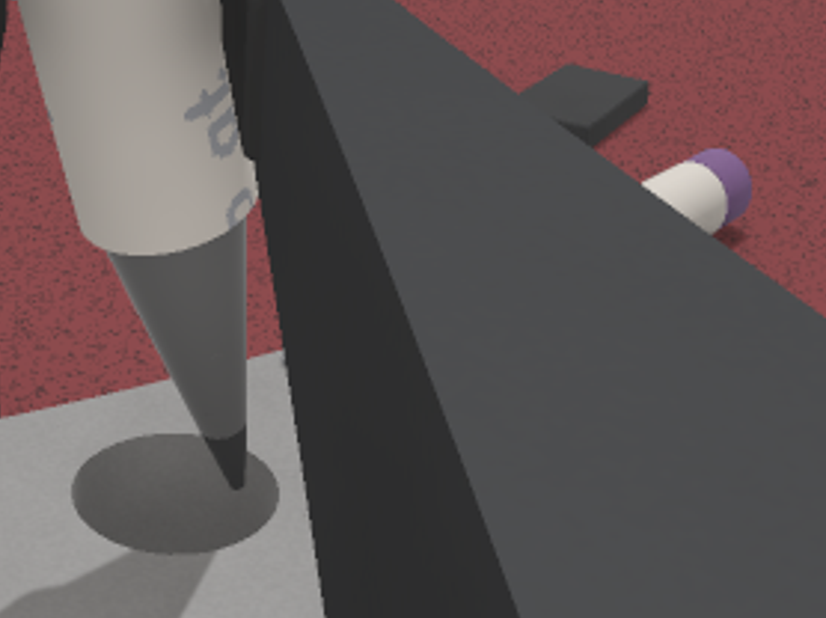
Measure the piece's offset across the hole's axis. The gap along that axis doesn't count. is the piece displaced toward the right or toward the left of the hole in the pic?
toward the right

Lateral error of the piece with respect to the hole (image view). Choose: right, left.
Right

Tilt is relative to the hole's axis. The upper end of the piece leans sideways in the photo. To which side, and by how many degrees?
Left, 12.0°

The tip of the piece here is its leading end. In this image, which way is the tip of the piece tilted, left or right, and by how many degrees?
Right, 12.0 degrees

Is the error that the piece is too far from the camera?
No

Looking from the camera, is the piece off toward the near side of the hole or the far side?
Near side

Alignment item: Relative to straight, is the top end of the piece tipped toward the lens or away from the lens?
The top end is tipped 8.0° toward the lens.

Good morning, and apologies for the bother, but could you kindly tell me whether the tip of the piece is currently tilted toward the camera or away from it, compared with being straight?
Away

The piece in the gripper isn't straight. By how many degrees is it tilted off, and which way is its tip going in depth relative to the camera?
8.0°, tip away from the camera
